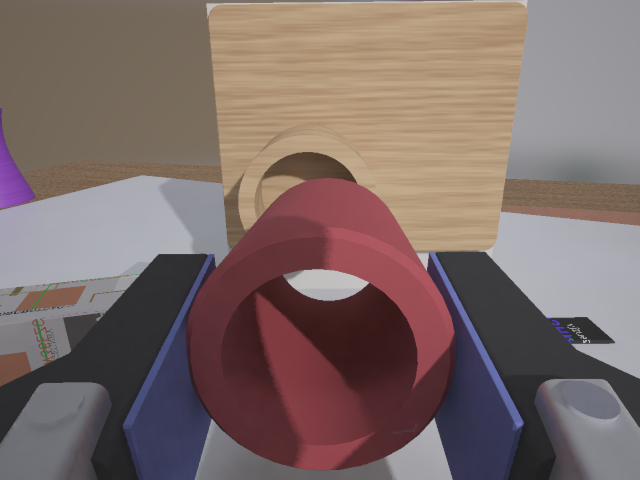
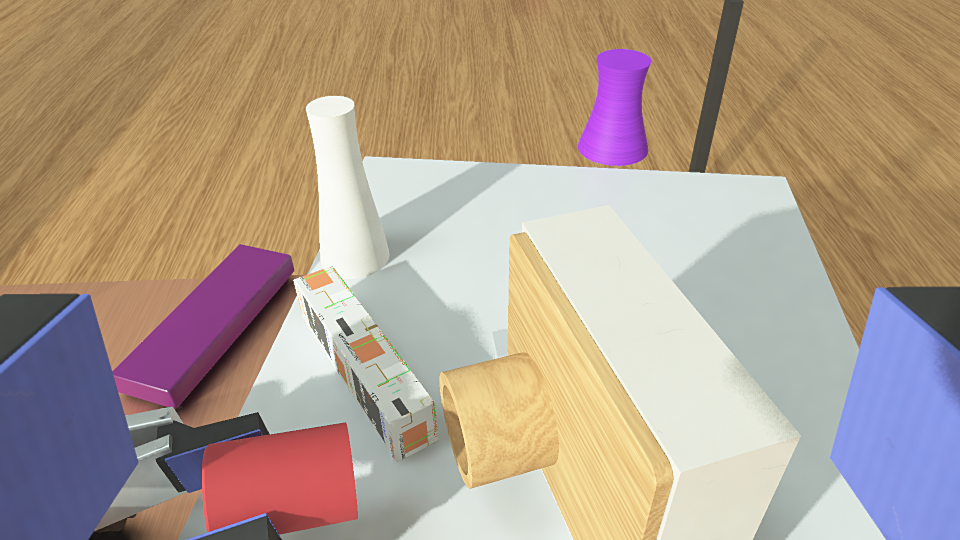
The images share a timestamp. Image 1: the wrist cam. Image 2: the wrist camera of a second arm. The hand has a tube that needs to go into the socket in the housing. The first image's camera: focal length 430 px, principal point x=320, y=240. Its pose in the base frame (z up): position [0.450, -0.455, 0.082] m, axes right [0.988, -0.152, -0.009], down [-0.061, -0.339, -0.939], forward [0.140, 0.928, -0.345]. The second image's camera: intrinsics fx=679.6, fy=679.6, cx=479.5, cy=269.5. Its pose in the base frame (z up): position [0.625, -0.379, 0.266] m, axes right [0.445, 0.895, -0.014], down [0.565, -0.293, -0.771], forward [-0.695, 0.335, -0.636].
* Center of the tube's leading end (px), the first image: x=328, y=251
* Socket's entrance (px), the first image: x=308, y=206
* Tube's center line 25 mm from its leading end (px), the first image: x=324, y=289
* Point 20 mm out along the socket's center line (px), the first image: x=306, y=224
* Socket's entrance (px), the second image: x=454, y=429
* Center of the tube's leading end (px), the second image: x=351, y=469
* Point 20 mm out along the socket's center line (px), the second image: x=406, y=442
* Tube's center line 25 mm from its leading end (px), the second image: x=283, y=482
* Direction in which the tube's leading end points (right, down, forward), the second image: [0.96, -0.11, 0.25]
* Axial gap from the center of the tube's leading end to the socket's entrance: 43 mm
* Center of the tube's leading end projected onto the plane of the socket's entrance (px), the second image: x=459, y=440
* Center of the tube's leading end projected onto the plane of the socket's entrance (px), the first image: x=325, y=205
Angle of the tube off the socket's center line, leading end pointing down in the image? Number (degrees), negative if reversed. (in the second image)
+5
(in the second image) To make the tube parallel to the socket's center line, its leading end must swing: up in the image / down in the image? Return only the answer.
Up
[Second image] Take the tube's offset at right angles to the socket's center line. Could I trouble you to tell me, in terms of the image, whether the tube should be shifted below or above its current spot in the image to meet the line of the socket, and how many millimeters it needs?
Above, 5 mm
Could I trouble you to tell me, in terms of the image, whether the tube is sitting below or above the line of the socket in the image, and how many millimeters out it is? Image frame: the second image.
Below, 5 mm
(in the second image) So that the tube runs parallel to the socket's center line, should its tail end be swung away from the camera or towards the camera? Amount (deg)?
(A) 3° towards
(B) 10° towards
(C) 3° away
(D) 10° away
C
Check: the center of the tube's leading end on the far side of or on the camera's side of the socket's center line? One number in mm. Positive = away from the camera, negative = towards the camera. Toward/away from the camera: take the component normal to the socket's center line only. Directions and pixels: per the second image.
-4
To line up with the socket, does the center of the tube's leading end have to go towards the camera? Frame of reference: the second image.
No
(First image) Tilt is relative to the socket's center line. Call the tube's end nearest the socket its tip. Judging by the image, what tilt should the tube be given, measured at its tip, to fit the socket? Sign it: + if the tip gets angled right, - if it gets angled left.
-3°
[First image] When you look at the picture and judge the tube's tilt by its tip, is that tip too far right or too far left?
The tip is too far right.
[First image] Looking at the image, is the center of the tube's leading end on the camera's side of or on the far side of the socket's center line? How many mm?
1 mm to the camera's side
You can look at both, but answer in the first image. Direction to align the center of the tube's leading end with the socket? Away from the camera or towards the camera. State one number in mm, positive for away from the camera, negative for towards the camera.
+1
